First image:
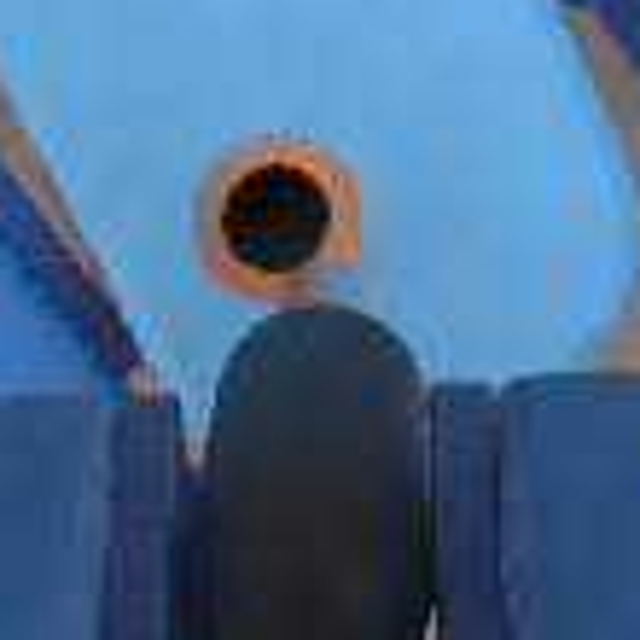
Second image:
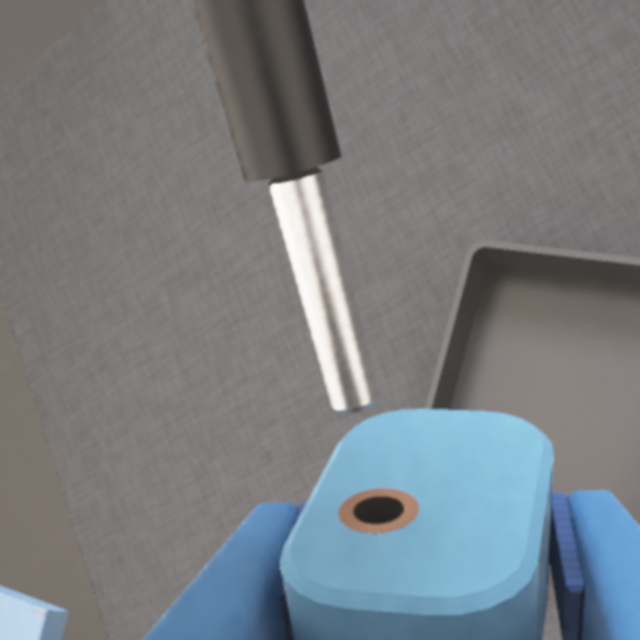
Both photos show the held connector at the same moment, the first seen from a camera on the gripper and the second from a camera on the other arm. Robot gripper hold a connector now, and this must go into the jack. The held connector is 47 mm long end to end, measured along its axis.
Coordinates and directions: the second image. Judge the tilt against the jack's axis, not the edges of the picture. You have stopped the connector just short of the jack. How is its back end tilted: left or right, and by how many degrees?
Left, 8°
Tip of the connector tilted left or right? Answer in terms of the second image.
Right
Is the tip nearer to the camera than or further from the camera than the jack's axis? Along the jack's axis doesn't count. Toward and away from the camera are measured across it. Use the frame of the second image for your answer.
Nearer
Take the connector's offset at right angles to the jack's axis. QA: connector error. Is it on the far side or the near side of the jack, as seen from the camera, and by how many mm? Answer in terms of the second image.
Near side, 1.3 mm
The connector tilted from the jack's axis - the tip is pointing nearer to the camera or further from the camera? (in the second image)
Nearer
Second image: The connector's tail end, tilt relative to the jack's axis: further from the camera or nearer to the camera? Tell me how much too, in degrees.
7° further
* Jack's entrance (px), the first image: (276, 218)
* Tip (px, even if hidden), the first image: (328, 304)
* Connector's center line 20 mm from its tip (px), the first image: (319, 421)
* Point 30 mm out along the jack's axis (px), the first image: (427, 361)
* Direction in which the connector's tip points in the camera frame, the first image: [0.05, -0.29, 0.96]
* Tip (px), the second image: (356, 406)
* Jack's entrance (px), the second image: (378, 510)
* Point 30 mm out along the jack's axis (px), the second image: (342, 145)
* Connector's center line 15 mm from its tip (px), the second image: (304, 212)
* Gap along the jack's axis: 10.9 mm
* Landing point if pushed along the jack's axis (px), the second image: (368, 519)
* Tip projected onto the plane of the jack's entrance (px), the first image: (280, 256)
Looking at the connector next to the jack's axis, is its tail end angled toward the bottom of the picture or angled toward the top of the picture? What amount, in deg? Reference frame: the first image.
1° down
